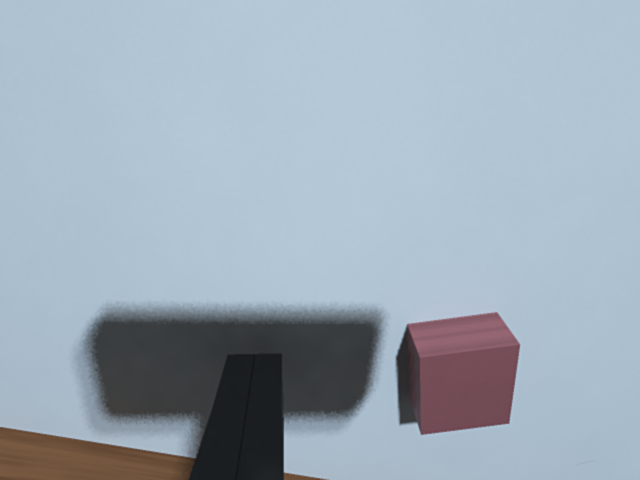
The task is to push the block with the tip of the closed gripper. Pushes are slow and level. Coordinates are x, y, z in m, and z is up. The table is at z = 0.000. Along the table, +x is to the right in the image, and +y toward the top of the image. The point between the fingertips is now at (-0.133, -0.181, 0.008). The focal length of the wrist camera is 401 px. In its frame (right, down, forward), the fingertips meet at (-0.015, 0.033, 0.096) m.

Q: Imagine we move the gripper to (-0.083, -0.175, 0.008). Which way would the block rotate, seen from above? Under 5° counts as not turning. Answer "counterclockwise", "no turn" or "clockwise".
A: clockwise

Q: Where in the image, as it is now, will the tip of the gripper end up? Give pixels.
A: (468, 350)

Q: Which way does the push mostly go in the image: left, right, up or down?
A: right

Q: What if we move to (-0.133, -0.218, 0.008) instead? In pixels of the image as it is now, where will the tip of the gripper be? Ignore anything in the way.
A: (267, 473)

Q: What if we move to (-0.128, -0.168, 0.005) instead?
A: (277, 324)
